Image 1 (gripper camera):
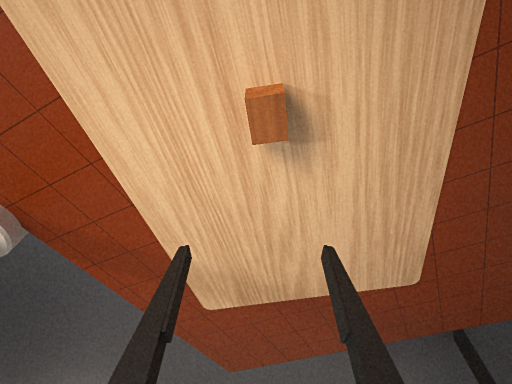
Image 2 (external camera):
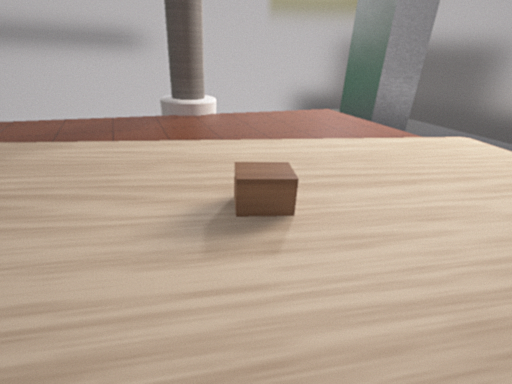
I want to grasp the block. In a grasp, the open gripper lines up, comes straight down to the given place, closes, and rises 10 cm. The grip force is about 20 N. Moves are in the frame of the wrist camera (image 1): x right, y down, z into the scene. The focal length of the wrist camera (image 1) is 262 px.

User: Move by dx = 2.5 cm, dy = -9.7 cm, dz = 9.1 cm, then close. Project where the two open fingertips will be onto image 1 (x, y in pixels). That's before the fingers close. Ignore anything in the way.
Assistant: (251, 101) and (324, 101)

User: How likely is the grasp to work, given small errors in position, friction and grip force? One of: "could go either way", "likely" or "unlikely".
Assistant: unlikely

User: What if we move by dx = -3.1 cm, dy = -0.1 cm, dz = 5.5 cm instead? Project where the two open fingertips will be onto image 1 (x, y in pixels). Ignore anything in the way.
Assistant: (164, 230) and (253, 230)

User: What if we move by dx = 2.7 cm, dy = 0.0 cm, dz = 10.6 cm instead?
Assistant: (254, 222) and (322, 222)
